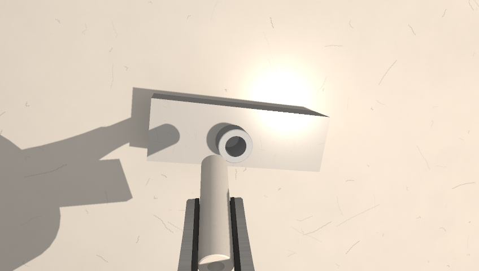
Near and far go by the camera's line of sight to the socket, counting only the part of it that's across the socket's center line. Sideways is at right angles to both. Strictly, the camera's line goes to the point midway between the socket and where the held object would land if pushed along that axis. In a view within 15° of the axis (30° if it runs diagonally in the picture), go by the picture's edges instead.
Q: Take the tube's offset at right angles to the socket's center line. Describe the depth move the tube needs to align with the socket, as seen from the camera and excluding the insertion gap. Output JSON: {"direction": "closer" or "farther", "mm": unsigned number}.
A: {"direction": "farther", "mm": 7.7}
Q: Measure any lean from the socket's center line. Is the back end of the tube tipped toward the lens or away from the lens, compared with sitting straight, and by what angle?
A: Away from the lens, 15°
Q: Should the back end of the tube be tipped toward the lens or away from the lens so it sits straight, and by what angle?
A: Toward the lens, 15°
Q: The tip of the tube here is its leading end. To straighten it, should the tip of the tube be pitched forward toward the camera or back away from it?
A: The tip should be pitched back away from the camera.
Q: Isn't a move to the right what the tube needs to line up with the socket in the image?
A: Yes
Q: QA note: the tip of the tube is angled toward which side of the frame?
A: Right
